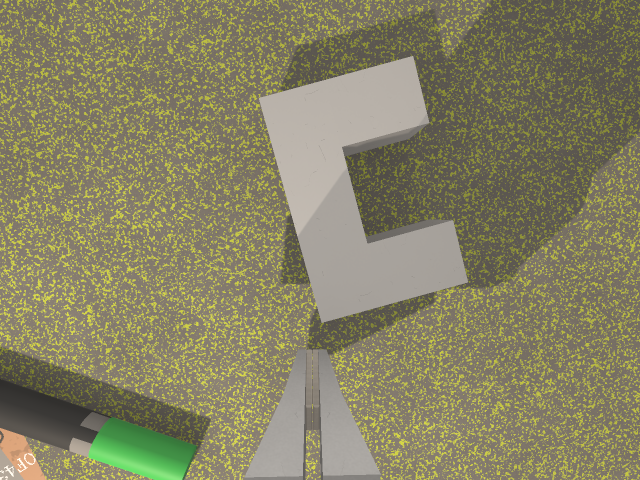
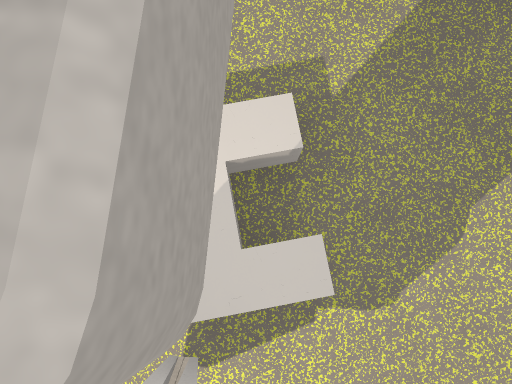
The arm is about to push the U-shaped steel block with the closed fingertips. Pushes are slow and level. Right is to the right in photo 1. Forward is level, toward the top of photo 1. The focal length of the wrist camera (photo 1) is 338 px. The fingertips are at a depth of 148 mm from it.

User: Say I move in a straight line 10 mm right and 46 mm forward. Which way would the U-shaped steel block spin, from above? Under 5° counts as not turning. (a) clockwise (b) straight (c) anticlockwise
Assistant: b

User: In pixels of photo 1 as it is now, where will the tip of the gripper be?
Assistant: (335, 255)

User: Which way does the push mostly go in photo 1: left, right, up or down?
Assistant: up

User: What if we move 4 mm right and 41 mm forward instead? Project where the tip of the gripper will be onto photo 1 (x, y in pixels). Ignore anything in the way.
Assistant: (321, 267)
